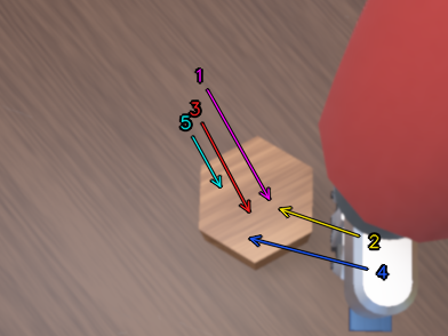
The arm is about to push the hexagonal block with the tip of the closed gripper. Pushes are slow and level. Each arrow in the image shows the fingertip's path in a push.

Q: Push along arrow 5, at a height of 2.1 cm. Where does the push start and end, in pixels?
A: From (192, 137) to (220, 186)

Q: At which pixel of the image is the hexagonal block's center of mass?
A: (256, 205)

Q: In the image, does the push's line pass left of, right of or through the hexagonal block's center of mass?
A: Left of it

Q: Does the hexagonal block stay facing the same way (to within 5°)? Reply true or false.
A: false
